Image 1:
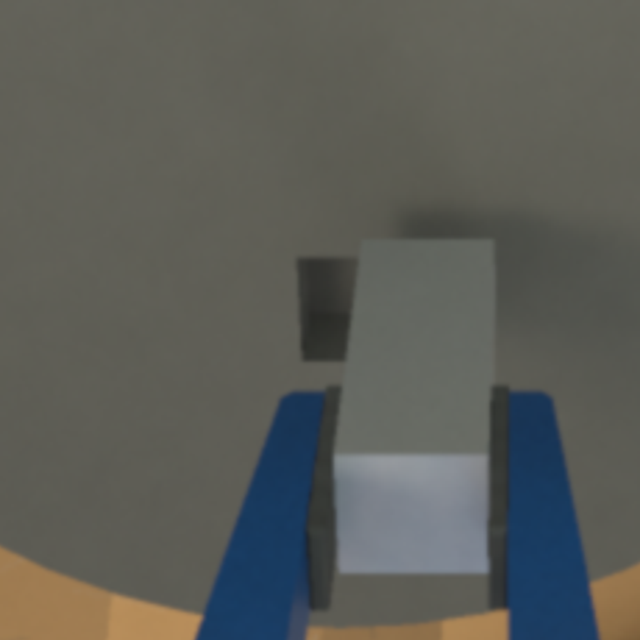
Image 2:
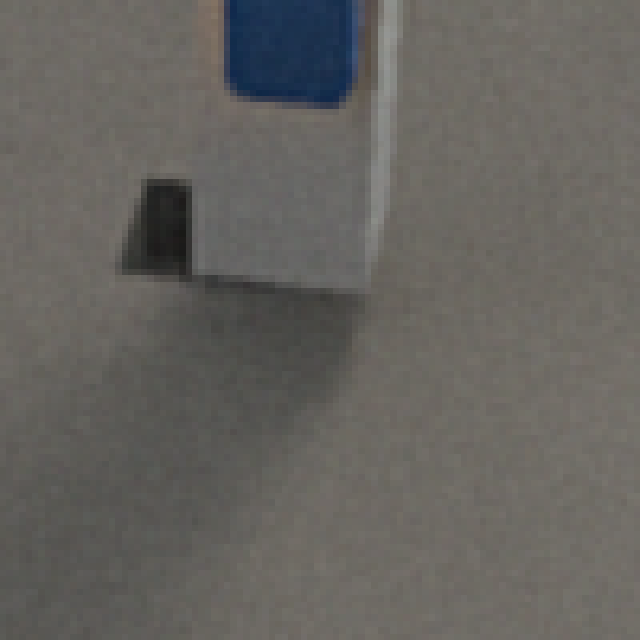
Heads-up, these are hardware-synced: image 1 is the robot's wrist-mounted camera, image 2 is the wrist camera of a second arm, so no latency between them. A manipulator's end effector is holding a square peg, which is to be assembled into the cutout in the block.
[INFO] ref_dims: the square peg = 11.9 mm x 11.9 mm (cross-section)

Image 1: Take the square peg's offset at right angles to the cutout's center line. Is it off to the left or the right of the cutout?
right
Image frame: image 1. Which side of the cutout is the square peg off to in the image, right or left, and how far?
Right, 6.0 mm
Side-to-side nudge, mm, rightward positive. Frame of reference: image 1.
-6.0 mm
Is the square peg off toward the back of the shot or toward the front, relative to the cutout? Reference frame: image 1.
Toward the front
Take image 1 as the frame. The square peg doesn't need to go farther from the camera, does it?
Yes, it does.
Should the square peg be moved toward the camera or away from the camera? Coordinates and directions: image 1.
away from the camera
